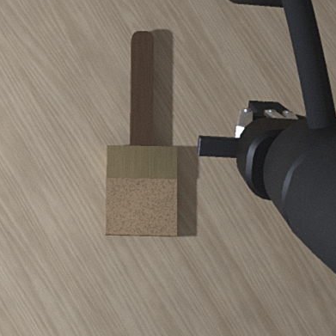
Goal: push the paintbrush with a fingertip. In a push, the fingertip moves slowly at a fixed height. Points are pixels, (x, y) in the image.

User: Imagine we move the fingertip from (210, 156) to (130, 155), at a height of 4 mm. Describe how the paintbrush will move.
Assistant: It slides along with almost no turn.

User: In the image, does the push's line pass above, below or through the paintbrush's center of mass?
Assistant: Through it

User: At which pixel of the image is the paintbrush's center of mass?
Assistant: (141, 155)

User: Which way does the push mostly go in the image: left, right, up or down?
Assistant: left
